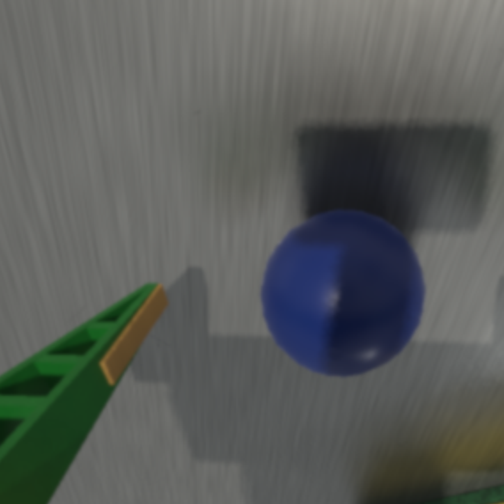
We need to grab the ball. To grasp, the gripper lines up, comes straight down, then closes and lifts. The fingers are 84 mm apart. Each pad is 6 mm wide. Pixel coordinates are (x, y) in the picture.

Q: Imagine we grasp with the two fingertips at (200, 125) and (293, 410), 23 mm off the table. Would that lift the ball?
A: No
